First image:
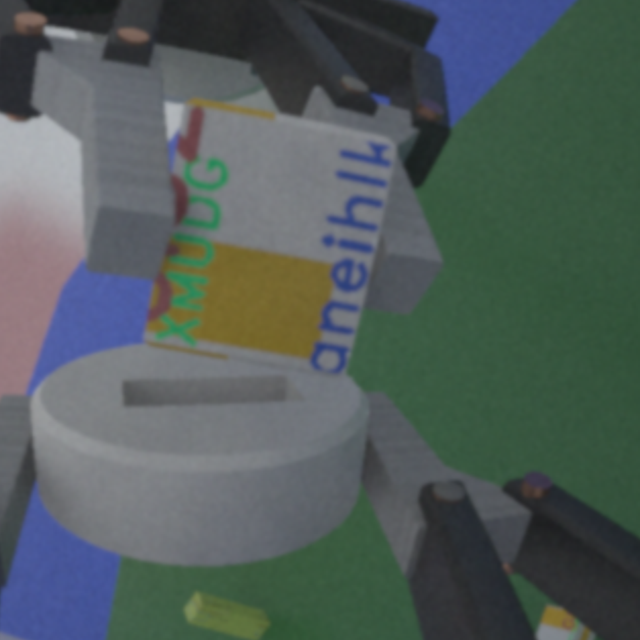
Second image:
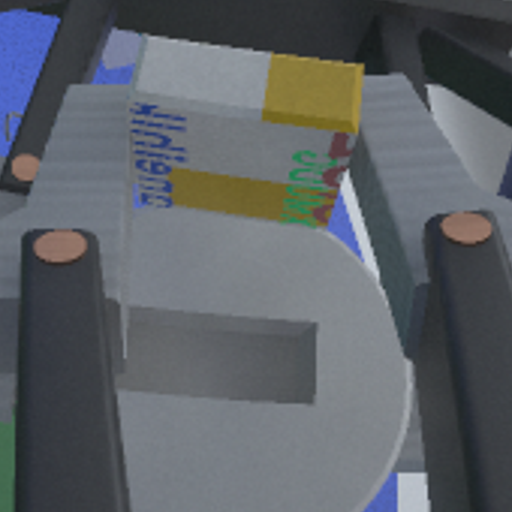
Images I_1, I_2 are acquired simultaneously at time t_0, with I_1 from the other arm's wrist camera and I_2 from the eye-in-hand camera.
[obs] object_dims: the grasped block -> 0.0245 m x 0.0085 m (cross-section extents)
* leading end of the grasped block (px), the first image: [241, 353]
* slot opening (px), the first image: [210, 390]
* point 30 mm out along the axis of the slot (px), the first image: [213, 199]
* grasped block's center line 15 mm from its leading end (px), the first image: [266, 235]
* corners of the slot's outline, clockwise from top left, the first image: [122, 379], [286, 374], [306, 400], [122, 407]
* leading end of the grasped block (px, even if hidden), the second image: [236, 190]
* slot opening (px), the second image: [216, 356]
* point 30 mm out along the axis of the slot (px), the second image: [270, 306]
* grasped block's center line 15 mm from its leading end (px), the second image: [241, 139]
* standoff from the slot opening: 12.3 mm
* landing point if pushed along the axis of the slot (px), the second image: [218, 220]
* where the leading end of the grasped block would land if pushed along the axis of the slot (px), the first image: [238, 443]
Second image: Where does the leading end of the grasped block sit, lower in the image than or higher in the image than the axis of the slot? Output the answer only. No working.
higher
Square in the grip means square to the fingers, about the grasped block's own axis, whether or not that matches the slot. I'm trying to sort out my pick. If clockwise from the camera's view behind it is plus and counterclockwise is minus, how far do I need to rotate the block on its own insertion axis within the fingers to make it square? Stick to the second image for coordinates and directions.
-12°
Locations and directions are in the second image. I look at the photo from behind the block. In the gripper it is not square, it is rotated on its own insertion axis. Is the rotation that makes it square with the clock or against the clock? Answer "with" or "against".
against
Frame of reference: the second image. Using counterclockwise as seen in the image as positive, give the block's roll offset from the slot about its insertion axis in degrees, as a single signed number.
-6
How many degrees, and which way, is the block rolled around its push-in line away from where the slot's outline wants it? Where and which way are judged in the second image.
6° clockwise.
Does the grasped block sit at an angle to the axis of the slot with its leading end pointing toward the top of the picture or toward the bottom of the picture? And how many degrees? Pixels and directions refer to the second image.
3° down
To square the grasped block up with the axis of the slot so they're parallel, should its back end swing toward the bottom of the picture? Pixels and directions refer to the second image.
yes
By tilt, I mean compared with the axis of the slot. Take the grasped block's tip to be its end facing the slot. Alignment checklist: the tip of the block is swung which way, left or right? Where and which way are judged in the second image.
right
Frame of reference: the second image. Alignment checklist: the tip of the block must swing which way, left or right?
left
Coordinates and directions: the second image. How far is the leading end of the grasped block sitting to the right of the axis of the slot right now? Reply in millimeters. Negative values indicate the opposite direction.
+0.6
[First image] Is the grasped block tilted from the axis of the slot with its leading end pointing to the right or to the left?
left
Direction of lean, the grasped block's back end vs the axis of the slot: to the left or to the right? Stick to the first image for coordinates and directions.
right
